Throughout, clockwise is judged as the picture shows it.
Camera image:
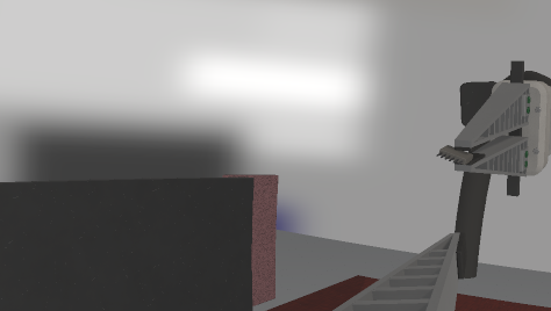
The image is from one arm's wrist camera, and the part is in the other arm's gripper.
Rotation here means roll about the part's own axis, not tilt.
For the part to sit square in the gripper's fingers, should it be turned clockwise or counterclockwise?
counterclockwise

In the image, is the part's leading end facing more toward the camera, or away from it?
toward
